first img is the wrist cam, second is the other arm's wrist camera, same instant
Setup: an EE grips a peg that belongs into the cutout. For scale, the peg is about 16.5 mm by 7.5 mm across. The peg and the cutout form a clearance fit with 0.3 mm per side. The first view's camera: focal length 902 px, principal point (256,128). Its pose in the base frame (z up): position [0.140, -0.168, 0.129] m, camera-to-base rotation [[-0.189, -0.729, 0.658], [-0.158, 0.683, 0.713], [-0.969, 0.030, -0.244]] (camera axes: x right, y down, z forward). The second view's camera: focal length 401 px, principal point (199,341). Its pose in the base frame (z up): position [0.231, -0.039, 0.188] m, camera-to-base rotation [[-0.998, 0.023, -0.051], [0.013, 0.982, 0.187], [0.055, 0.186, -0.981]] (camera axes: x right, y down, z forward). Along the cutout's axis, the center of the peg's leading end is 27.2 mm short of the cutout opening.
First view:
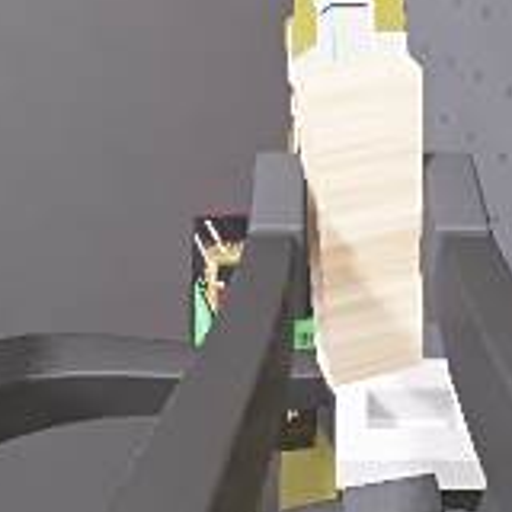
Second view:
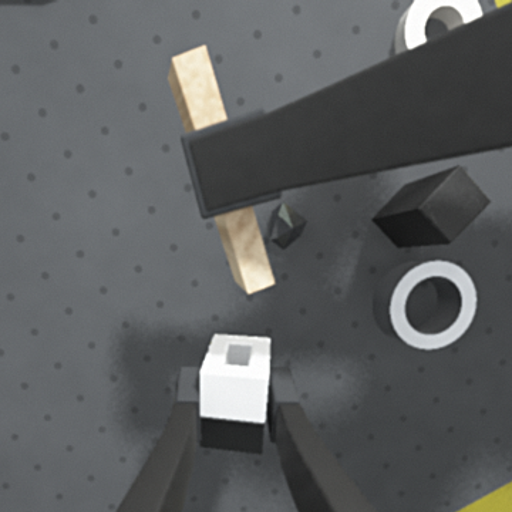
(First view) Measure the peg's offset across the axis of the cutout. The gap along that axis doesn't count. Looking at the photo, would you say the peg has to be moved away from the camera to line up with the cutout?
Yes
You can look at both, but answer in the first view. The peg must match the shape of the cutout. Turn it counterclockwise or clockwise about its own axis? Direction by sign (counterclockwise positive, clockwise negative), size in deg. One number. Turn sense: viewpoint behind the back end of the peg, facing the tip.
-18
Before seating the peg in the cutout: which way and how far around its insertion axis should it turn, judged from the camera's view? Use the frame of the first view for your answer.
clockwise 18°
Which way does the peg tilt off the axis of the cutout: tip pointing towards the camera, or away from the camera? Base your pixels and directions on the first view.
towards
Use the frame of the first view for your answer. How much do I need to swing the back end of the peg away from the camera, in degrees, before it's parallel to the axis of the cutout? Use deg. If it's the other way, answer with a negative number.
-19
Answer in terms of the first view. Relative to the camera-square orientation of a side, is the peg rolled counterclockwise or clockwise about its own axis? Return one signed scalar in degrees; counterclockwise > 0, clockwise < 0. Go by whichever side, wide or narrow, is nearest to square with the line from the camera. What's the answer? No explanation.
19
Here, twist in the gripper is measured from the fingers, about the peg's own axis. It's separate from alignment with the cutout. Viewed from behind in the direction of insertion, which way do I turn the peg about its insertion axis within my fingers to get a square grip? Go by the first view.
Clockwise
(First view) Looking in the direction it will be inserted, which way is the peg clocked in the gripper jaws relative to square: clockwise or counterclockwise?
Counterclockwise
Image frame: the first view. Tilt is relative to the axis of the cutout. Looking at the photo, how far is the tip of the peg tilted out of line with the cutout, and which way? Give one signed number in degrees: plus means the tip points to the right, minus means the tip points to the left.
4°
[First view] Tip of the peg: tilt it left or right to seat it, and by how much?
Left by 4°
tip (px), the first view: (369,361)
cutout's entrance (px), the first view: (410,406)
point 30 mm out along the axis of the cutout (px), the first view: (419,332)
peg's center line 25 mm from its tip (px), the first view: (364,243)
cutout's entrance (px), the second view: (238,353)
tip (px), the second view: (253,282)
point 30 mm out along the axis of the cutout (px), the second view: (242,264)
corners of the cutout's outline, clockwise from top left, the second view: (228,341), (252,343), (248,366), (222,364)
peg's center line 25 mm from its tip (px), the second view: (226,194)
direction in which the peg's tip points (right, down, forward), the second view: [0.34, 0.87, 0.37]
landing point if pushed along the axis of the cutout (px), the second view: (248,366)
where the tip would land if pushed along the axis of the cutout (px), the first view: (367,426)
